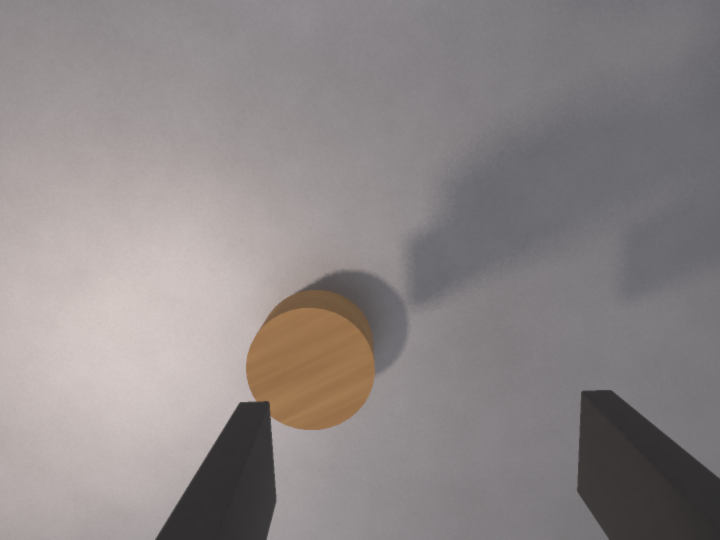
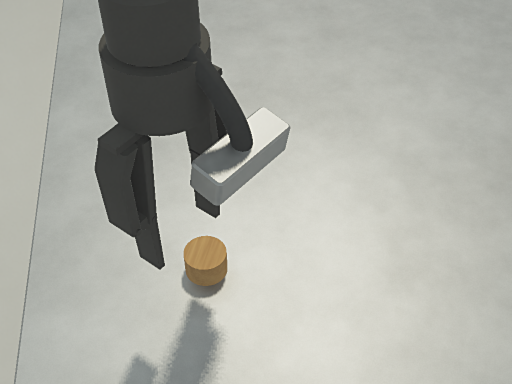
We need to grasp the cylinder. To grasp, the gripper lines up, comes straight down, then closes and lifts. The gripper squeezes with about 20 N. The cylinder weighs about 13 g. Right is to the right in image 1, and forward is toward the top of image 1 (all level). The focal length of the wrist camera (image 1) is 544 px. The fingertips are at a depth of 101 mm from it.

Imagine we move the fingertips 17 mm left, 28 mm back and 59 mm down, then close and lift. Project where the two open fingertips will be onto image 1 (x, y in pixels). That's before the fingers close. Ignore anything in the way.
(251, 438) and (440, 432)

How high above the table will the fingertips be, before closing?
13 mm

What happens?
A finger catches its edge, and pushes it aside.
